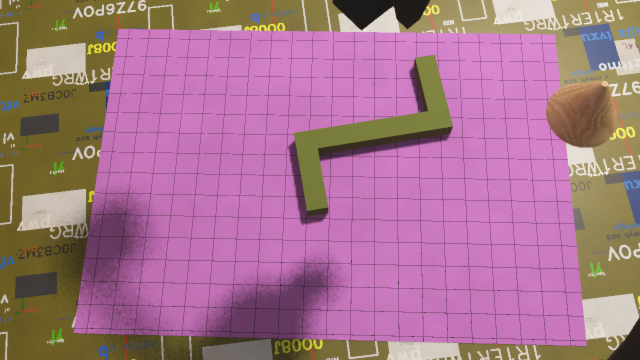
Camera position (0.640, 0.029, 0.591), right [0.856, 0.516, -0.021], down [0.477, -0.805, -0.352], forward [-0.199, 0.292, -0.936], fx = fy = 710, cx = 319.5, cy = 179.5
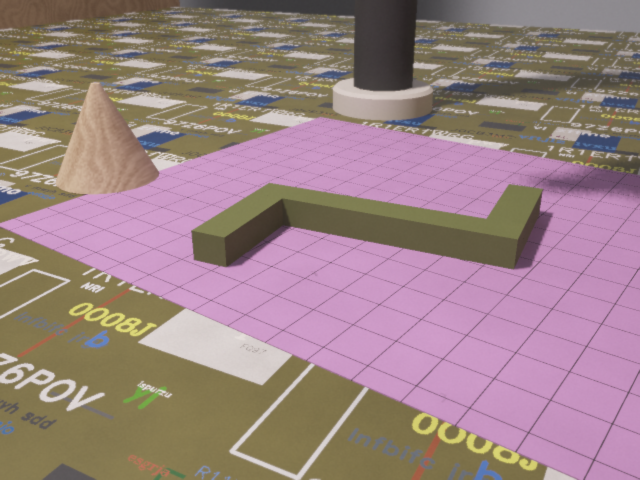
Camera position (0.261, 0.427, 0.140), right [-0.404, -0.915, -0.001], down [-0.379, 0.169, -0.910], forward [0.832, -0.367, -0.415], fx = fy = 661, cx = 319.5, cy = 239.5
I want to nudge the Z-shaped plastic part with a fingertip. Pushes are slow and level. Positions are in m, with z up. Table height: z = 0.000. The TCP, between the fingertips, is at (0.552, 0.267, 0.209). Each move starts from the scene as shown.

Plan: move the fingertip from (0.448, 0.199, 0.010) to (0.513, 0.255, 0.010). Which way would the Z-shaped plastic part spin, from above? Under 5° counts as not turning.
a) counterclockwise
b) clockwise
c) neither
c

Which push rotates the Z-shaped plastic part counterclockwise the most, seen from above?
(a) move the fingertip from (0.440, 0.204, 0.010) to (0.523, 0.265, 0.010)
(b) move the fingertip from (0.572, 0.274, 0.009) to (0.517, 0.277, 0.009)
(b)
